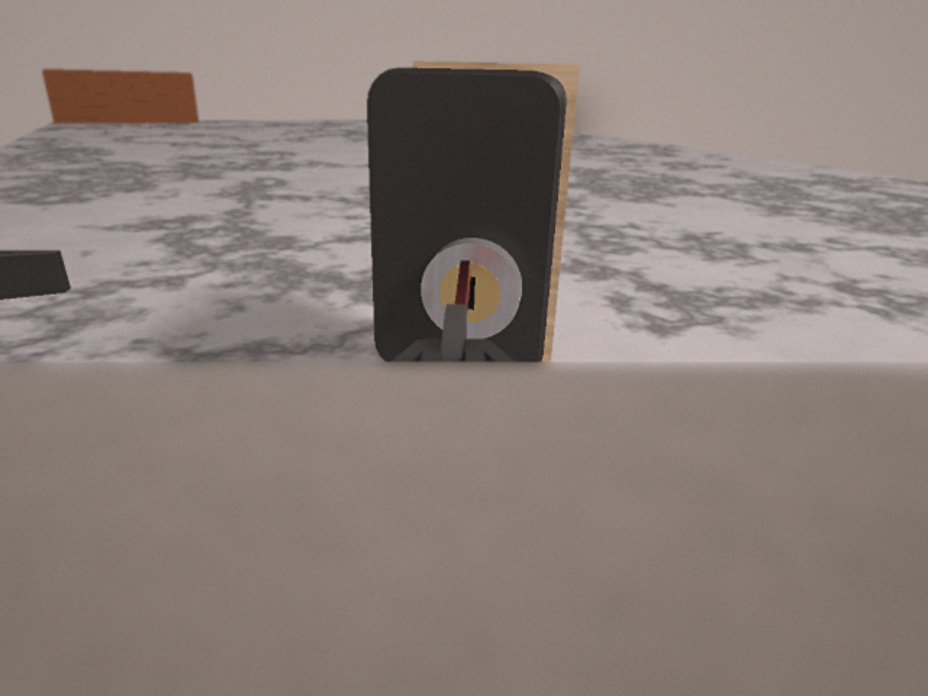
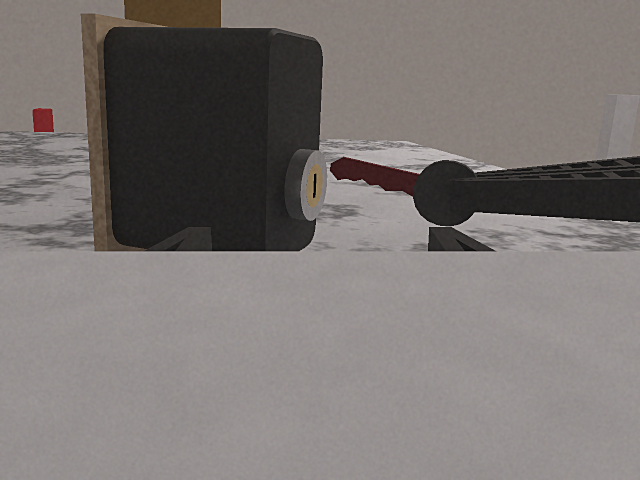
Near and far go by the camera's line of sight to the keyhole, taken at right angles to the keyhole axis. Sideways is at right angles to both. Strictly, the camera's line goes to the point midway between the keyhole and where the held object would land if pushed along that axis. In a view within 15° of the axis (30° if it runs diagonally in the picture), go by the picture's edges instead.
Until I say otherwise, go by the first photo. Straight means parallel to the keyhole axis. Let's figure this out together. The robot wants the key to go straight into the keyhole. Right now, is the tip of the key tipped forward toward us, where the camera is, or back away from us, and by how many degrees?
Forward toward us, 5 degrees.
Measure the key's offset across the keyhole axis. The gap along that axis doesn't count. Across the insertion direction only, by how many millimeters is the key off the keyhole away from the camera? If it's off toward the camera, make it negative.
-5.7 mm
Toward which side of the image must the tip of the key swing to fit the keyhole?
Right
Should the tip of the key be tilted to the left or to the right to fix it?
The tip should be tilted to the right.
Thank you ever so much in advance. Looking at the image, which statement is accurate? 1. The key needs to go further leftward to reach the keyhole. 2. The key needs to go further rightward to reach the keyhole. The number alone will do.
2
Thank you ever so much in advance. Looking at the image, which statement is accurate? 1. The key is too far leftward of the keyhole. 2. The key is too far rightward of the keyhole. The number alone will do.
1
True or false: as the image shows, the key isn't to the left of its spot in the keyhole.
False
